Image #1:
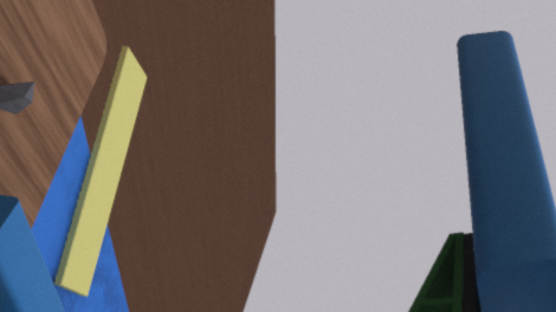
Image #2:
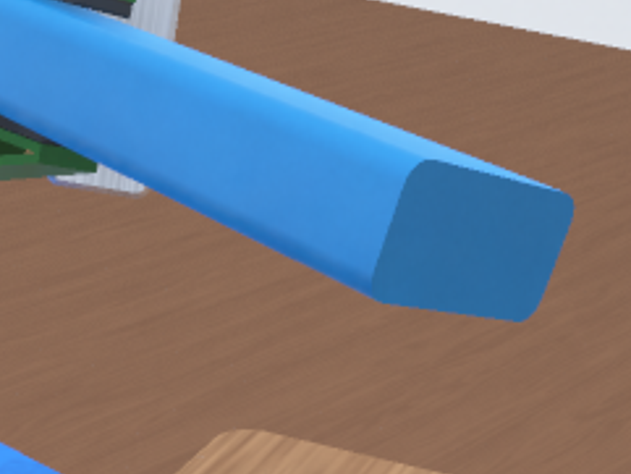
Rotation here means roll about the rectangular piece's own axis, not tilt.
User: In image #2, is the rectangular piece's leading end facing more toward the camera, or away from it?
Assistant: toward
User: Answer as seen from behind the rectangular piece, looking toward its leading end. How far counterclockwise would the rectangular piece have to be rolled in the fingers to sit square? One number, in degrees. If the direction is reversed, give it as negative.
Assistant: -1
